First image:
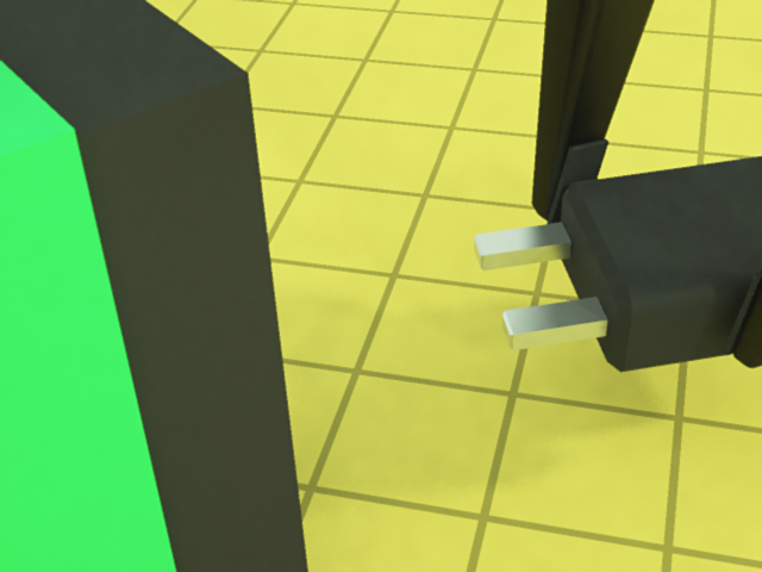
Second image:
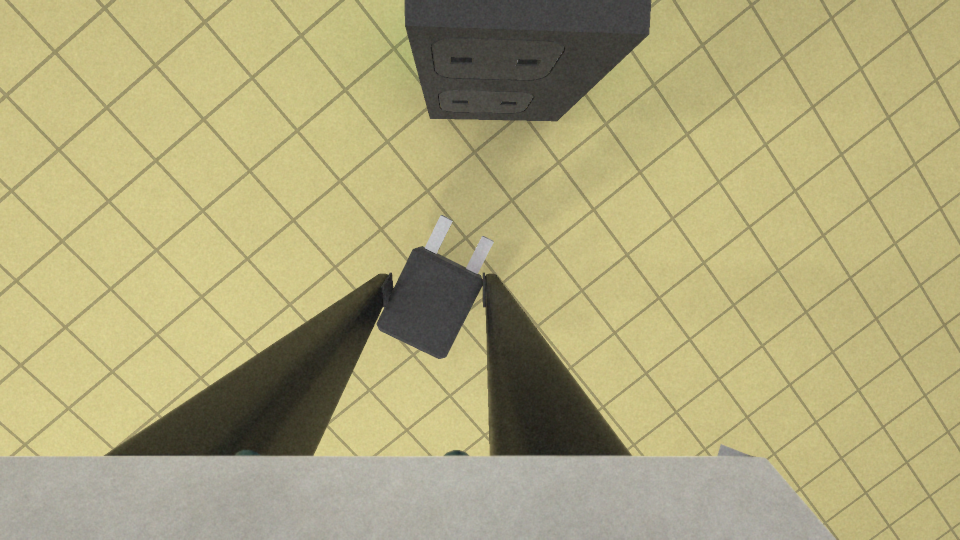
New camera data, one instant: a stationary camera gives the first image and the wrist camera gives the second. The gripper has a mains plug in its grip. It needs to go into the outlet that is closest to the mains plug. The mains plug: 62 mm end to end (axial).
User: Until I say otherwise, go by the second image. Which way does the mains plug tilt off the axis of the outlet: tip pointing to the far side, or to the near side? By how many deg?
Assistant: 2° to the far side
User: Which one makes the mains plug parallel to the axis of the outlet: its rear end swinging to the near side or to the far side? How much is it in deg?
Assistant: 2° to the far side
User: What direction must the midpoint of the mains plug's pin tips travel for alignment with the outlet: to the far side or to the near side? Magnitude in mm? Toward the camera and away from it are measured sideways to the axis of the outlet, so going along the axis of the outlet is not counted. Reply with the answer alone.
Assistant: 5.2 mm to the near side
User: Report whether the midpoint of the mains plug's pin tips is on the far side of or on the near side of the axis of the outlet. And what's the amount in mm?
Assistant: 5.2 mm to the far side
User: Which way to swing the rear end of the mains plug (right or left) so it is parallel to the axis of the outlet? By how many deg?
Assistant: 26° right
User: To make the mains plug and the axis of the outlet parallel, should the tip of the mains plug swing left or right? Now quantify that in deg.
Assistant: 26° left
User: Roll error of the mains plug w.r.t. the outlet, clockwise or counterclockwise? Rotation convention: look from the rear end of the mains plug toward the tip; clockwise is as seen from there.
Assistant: Counterclockwise
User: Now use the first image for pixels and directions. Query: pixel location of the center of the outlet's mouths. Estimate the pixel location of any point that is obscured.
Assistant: (208, 376)
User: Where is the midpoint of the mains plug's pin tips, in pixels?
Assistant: (491, 290)
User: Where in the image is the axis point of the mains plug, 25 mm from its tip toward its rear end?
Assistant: (619, 271)
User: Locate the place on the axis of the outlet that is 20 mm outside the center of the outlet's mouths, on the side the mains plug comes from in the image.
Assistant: (308, 326)
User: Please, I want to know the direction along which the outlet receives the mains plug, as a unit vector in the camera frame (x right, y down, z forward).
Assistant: [-0.80, 0.40, -0.45]
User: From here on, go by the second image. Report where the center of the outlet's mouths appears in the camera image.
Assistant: (484, 103)
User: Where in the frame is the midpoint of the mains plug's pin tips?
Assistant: (467, 227)
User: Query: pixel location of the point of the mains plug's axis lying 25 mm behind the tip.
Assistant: (444, 274)
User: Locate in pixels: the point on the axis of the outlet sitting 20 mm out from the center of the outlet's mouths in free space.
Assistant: (484, 149)
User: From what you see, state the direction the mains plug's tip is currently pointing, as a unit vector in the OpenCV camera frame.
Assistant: [0.45, -0.89, -0.08]
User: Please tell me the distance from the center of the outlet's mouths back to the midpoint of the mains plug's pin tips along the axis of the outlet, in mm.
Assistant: 55.8
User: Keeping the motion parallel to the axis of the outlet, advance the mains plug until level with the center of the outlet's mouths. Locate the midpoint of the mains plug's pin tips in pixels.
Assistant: (467, 106)
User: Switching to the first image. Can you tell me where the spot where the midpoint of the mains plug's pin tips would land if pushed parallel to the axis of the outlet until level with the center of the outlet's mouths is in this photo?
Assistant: (235, 424)
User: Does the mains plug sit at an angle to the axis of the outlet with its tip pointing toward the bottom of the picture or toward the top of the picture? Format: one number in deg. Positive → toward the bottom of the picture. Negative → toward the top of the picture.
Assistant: -18
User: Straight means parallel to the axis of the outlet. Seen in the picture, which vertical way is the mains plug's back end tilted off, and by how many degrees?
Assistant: Down, 18°
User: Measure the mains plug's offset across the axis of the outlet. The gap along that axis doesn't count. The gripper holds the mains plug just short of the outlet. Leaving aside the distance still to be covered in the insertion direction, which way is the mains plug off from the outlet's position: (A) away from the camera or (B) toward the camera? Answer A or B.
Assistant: B
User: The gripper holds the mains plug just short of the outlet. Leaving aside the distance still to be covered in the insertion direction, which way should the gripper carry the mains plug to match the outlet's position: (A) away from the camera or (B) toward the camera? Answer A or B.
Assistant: A
